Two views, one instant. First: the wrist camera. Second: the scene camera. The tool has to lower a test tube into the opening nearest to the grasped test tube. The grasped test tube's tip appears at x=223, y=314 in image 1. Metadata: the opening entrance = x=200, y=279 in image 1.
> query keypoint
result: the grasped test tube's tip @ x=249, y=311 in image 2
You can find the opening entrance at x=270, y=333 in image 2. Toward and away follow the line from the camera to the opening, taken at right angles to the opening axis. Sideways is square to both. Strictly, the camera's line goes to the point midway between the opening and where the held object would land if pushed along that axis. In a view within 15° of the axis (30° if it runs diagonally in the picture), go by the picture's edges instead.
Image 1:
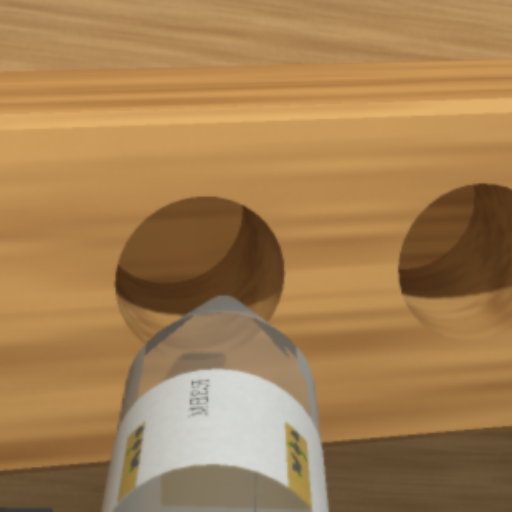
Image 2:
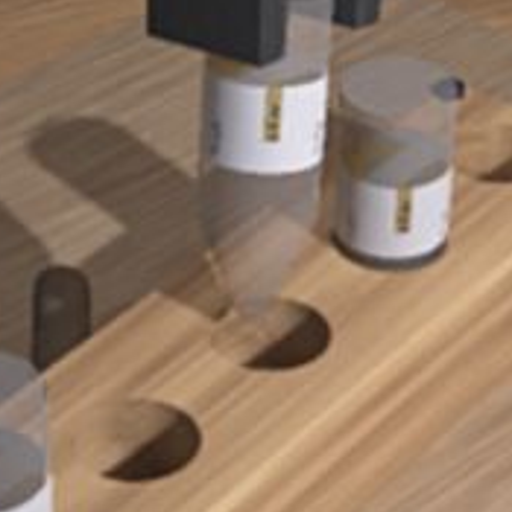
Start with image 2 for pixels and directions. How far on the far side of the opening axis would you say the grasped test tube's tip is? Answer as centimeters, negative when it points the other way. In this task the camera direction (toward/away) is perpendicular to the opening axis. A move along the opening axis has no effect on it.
0.00
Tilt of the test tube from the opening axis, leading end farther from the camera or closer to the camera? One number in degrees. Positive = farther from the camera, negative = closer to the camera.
-13
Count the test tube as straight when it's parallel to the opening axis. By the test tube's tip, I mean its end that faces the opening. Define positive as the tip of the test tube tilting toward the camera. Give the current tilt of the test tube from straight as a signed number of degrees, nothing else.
13
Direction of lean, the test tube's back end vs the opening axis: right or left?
Right
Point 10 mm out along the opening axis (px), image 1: x=215, y=310
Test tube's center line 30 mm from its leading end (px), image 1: x=217, y=464
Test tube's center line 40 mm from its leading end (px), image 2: x=263, y=93
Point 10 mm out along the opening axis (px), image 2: x=271, y=286
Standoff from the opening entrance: 0.45 cm
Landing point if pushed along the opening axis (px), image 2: x=249, y=332
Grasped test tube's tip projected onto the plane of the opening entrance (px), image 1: x=217, y=300
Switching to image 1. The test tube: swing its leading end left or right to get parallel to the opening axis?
Left
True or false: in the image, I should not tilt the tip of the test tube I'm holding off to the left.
False
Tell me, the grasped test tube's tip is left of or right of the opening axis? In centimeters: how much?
Right, 0.07 cm
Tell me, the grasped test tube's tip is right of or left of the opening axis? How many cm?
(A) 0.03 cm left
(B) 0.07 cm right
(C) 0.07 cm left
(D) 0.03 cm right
B
